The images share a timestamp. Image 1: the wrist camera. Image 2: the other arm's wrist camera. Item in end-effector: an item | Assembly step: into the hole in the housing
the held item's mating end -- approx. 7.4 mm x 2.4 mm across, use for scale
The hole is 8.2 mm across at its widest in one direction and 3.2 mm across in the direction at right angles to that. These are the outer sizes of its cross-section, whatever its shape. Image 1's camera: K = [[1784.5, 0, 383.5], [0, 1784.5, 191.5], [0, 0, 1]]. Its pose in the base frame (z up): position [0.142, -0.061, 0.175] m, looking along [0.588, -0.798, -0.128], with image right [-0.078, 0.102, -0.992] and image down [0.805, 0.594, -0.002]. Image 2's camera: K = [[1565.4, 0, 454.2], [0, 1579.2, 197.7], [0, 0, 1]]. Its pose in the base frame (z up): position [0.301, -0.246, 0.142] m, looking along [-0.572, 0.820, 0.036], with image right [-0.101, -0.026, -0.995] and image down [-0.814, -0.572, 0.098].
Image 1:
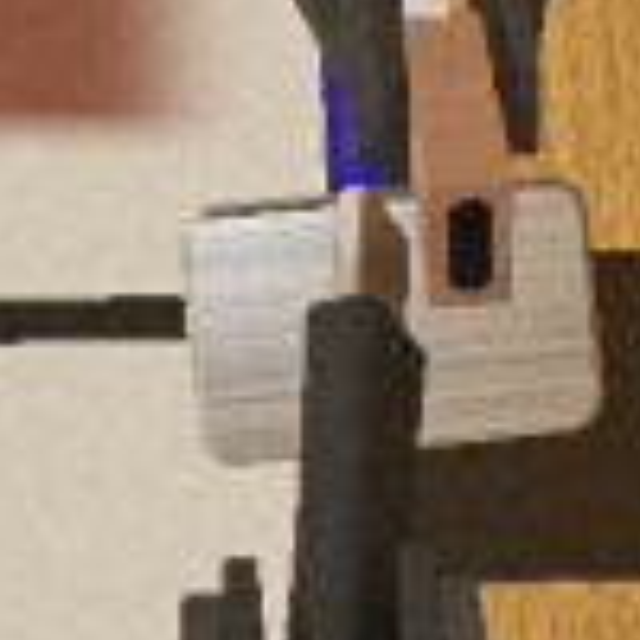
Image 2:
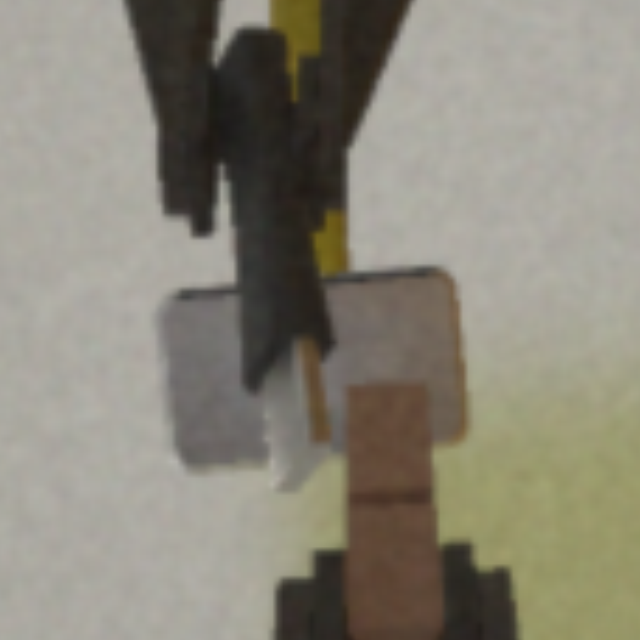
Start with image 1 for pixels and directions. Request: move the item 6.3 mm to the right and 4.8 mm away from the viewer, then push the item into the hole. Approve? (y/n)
No. Tilt the item's back end 8.1 degrees to the right and 13.7 degrees toward the viewer, pivoting on its leading end. Turn it 26.7 degrees clockwise, as seen from its back end. Then make that move, and push it straight in.
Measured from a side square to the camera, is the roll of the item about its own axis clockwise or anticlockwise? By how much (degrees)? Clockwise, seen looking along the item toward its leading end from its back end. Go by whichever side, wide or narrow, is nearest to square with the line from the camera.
anticlockwise, 30.2 degrees
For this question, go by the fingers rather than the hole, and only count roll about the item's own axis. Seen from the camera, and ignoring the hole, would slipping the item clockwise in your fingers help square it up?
Yes
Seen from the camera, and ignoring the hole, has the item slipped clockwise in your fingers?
No
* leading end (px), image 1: (375, 217)
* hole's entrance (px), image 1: (470, 246)
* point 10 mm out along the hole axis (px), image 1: (485, 339)
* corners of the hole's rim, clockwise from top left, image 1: (447, 200), (493, 198), (491, 289), (447, 292)
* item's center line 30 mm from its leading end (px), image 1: (347, 624)
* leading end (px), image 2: (303, 468)
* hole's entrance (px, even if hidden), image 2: (388, 438)
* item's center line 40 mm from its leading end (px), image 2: (253, 102)
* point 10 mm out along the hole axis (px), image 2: (384, 352)
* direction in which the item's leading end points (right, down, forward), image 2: [0.18, 0.75, -0.64]
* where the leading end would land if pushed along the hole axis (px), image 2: (302, 482)
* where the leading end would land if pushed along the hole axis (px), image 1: (373, 204)
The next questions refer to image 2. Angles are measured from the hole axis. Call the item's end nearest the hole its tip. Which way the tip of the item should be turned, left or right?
It should be turned to the left.
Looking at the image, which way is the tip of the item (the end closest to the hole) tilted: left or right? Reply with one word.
right
